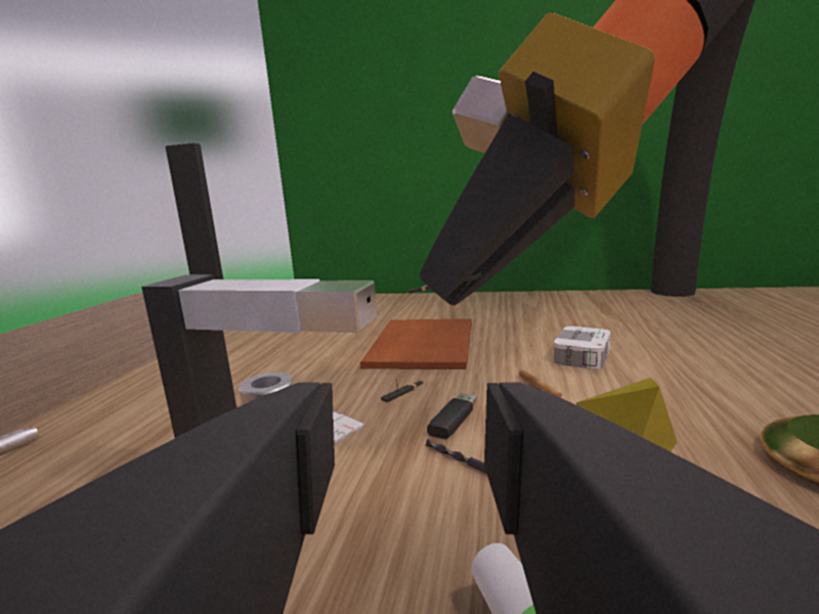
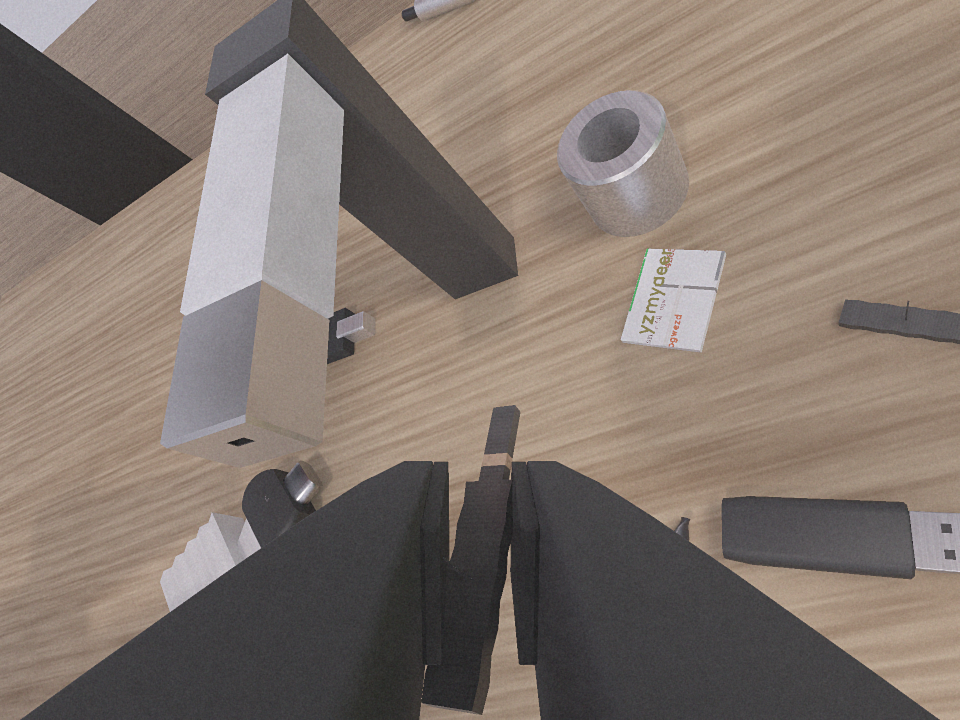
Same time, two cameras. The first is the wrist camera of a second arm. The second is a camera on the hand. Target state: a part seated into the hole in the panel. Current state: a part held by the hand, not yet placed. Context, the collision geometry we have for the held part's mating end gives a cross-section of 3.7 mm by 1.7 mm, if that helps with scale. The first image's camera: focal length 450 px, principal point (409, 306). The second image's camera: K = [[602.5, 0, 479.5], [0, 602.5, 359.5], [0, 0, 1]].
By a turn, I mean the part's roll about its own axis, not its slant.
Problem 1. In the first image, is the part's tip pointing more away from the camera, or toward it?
Away

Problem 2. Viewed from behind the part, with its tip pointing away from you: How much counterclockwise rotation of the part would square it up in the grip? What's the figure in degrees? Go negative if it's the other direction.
-29

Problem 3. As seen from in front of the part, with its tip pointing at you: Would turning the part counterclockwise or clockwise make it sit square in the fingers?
Counterclockwise

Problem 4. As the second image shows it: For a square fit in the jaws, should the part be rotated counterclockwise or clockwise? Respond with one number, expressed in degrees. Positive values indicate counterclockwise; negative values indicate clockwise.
-29

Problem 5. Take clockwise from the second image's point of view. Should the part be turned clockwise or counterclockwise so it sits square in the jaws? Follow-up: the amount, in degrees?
29° clockwise
